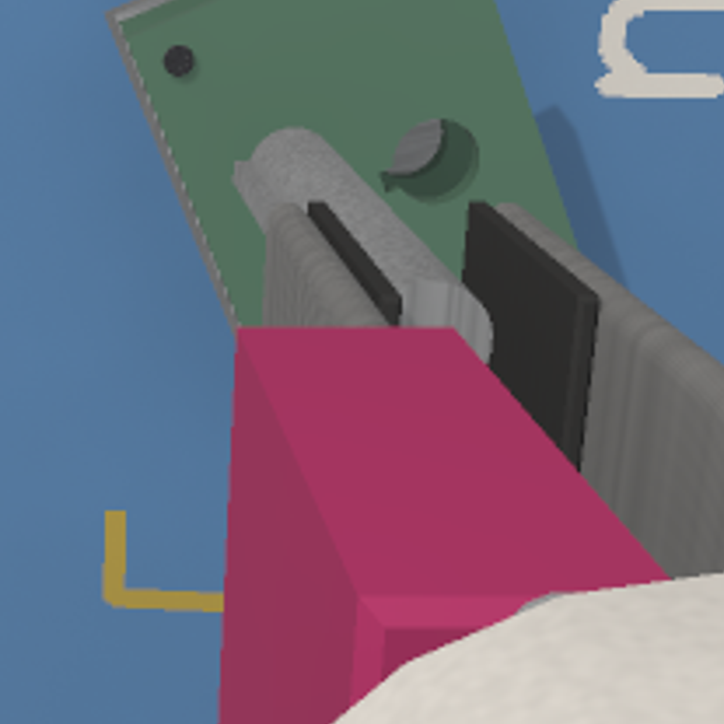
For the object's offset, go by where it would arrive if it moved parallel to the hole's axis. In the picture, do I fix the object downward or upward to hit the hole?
Fix it downward in the picture.
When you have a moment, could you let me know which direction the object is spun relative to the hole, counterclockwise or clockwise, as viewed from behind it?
Clockwise
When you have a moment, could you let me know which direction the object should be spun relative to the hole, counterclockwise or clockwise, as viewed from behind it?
Counterclockwise
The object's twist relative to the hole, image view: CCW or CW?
CW
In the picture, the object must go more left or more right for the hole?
More right
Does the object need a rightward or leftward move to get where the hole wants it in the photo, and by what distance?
Rightward, 22.2 mm
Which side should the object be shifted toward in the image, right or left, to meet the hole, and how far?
Right, 22.2 mm
